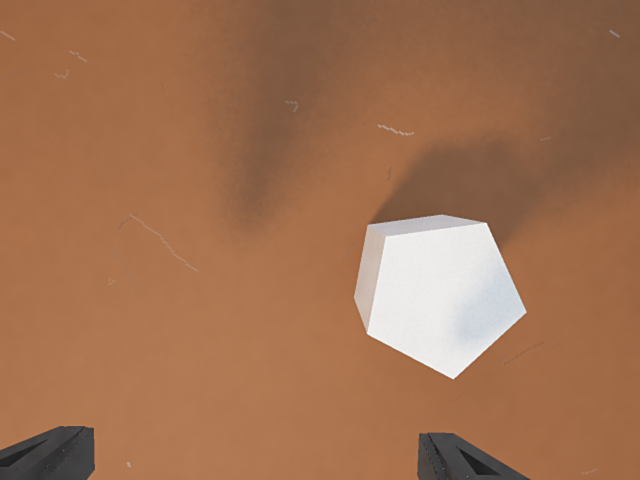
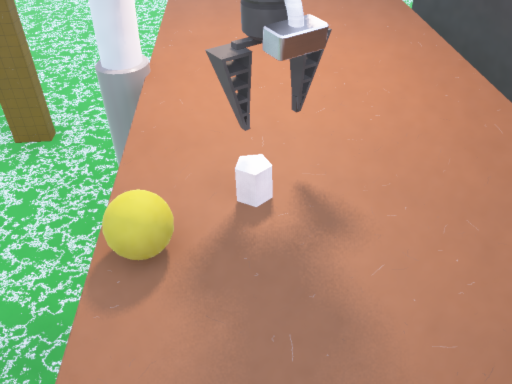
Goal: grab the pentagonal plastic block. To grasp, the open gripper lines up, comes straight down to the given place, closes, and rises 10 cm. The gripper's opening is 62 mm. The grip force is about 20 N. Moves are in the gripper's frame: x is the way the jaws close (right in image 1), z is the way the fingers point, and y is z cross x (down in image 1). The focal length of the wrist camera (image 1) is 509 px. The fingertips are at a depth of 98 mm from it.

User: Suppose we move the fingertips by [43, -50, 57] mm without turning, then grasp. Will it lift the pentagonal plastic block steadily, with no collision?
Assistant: No.

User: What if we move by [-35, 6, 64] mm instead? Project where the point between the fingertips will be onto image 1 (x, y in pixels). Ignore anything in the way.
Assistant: [170, 364]

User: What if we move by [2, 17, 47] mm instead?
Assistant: [283, 423]

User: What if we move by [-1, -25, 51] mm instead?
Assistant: [276, 277]
